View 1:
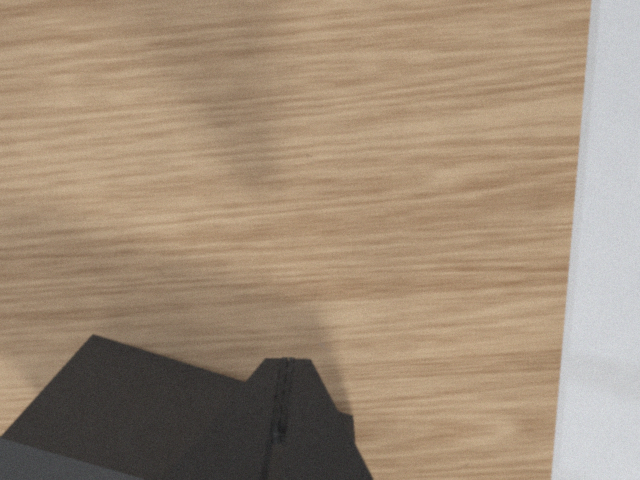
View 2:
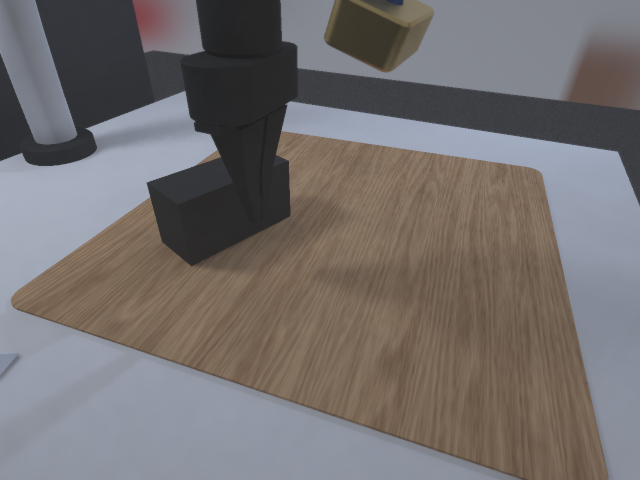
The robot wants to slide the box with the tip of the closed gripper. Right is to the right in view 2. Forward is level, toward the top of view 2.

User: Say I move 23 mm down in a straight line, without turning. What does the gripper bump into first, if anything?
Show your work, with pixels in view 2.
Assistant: Path of the gripper's tip: (258, 220) to (260, 242)
Height above the table: 51 mm to 29 mm
Nothing is in the way.
Answer: Nothing
